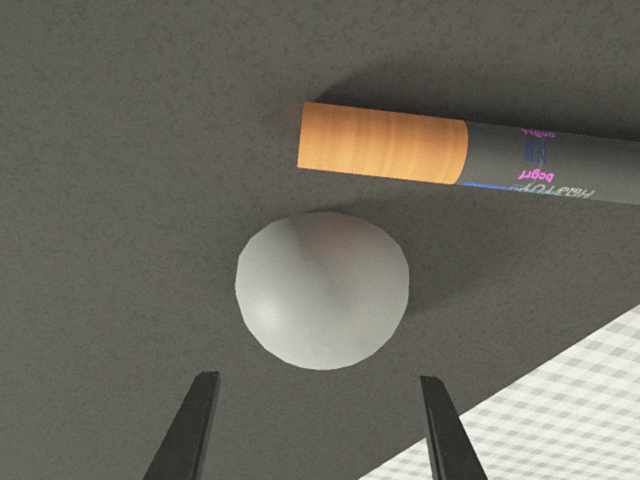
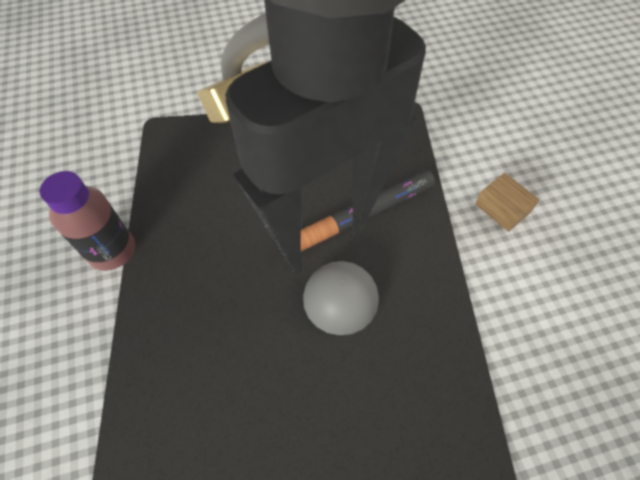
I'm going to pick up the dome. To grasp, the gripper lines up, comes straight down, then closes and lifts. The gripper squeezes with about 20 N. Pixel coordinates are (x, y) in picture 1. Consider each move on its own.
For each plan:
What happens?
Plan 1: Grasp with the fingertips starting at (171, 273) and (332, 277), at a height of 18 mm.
A finger hits the dome on the way in.
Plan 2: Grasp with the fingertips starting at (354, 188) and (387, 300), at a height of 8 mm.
A finger hits the dome on the way in.
